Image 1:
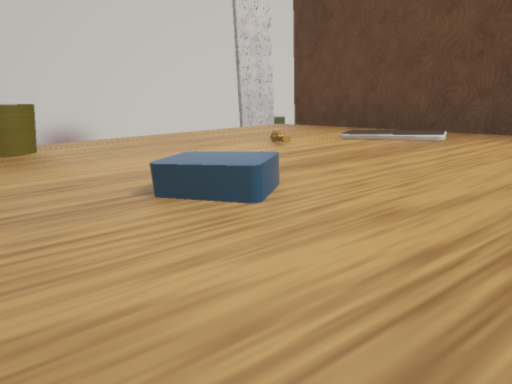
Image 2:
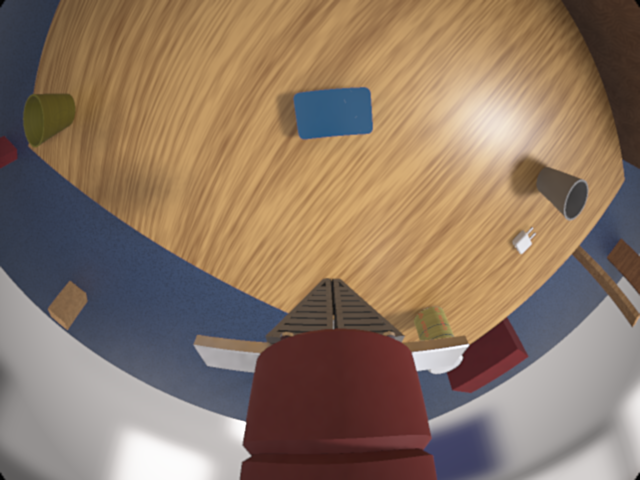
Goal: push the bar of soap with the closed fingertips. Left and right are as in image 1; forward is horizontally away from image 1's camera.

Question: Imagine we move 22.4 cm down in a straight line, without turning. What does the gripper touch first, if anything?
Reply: The table
